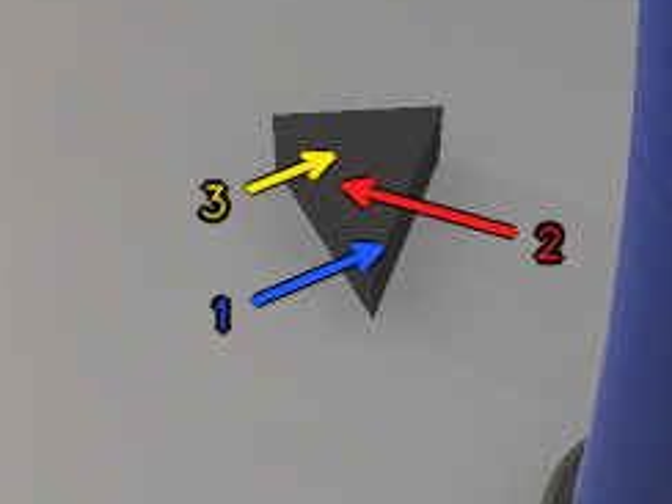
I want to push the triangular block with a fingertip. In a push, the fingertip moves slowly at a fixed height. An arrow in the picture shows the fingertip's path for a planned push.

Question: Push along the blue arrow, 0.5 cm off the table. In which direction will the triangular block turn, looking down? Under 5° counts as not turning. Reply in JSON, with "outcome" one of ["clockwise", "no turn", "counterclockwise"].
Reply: {"outcome": "counterclockwise"}

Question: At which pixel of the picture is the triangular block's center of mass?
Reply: (362, 187)

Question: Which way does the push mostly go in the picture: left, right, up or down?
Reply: right

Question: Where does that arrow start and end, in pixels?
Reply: From (256, 300) to (378, 248)
